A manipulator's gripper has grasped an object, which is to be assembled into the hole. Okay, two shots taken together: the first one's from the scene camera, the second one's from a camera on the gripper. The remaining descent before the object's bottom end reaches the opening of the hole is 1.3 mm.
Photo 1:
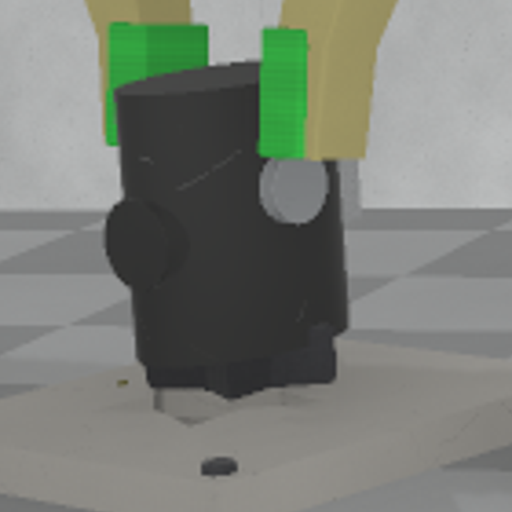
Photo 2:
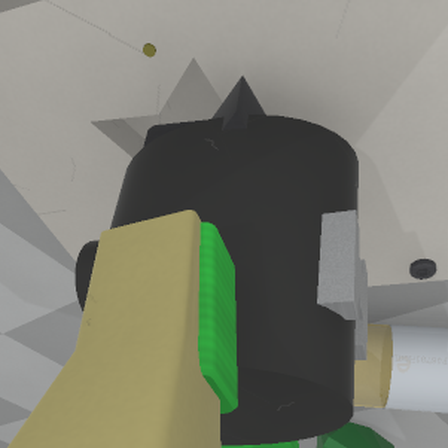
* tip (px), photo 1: (247, 379)
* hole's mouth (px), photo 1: (212, 397)
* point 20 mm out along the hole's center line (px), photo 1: (202, 276)
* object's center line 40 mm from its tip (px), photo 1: (228, 136)
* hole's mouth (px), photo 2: (198, 158)
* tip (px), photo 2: (240, 154)
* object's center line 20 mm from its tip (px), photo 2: (226, 242)
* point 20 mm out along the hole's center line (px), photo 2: (181, 243)
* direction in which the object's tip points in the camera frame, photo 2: [0.13, -0.87, 0.48]
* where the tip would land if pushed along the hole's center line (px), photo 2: (240, 149)
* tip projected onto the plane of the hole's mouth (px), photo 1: (247, 387)

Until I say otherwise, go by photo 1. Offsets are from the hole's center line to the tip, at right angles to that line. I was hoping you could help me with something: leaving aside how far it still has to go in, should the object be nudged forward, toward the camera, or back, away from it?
forward

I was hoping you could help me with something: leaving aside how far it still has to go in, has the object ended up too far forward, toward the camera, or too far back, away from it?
back

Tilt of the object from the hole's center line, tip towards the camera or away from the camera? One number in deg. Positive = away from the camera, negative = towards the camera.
0

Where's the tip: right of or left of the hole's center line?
right

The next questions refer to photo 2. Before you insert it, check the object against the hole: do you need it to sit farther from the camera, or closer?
Farther

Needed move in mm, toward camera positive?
-4.0 mm
